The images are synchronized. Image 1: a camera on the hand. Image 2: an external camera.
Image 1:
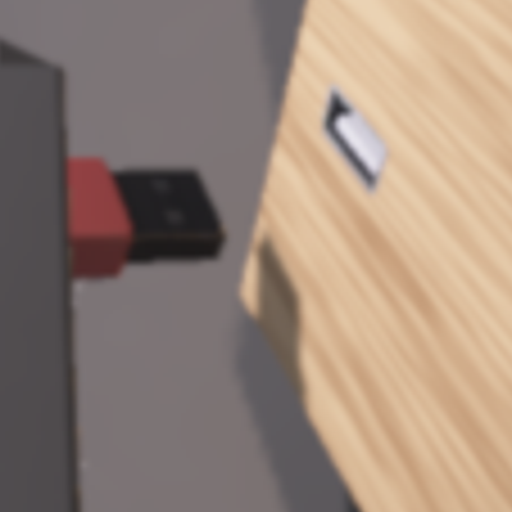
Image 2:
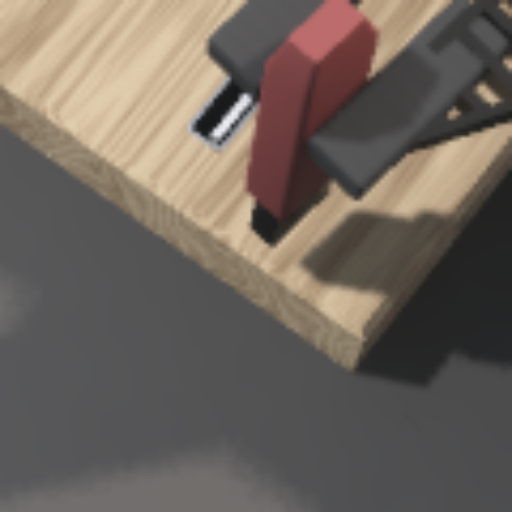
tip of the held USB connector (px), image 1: (208, 213)
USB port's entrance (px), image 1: (352, 138)
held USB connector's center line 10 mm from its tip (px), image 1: (128, 216)
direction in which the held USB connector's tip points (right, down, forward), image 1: [0.97, -0.03, 0.25]
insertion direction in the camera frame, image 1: [0.97, -0.07, 0.22]
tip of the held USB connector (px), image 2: (289, 210)
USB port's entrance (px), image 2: (230, 107)
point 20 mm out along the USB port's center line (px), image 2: (245, 45)
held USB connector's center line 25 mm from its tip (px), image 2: (305, 130)
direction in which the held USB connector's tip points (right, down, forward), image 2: [0.01, 0.42, 0.91]
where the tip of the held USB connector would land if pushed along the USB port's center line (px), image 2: (282, 235)
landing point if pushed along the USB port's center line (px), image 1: (278, 208)

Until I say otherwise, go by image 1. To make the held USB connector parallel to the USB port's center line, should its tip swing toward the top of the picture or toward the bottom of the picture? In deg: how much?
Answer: up, 2 degrees

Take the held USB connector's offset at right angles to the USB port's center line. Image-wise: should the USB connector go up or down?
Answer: Up

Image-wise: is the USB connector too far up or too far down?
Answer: Too far down

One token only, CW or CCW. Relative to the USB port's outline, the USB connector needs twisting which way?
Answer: CCW

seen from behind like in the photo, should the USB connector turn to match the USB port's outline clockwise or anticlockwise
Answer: anticlockwise

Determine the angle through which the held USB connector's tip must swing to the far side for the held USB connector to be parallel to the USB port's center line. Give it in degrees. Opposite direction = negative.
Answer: -1

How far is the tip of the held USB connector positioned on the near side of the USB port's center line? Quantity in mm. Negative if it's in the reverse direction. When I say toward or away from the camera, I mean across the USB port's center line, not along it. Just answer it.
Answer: -19.8

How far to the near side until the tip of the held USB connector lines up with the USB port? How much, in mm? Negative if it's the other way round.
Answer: 19.8
